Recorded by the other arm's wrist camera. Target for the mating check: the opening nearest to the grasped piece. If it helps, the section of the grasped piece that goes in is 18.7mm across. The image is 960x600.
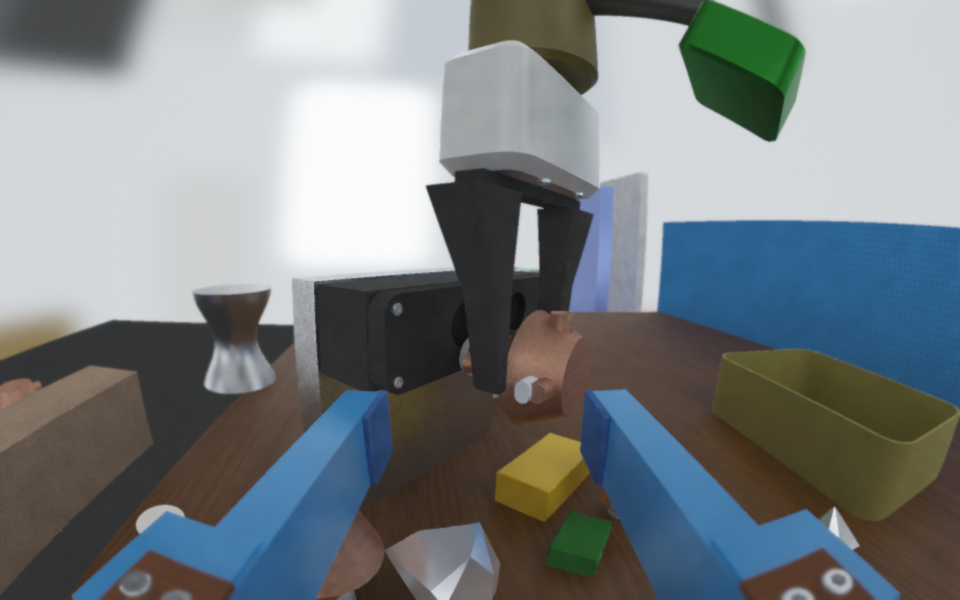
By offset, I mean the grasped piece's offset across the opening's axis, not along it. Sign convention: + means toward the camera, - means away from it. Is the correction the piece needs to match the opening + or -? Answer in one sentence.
The correction is +.
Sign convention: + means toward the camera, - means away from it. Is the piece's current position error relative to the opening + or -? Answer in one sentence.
The error is -.
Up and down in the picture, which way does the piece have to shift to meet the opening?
Up
